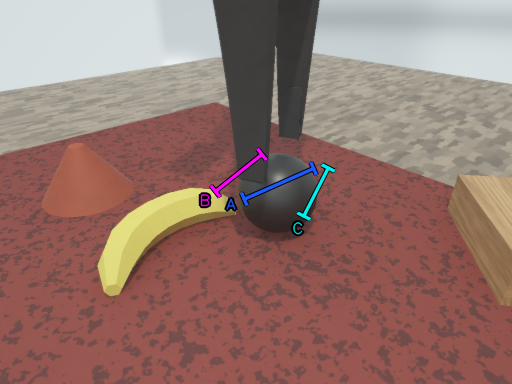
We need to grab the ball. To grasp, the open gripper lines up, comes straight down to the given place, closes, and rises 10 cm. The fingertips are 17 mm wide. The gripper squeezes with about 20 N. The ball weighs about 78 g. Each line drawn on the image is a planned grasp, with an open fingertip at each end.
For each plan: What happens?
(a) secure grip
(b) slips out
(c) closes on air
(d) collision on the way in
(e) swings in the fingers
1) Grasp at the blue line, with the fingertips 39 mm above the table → a
